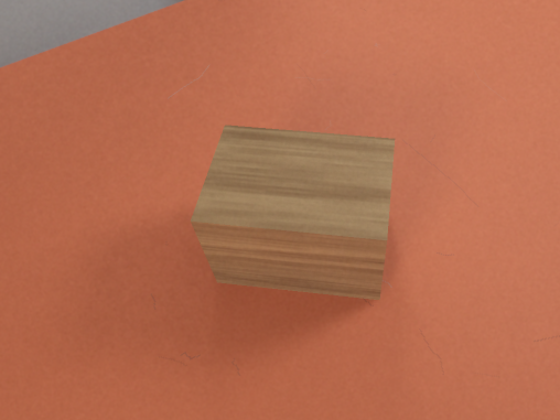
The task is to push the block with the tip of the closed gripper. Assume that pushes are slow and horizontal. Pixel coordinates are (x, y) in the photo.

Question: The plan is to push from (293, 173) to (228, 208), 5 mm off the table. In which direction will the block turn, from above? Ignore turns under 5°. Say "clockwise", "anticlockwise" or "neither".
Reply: anticlockwise
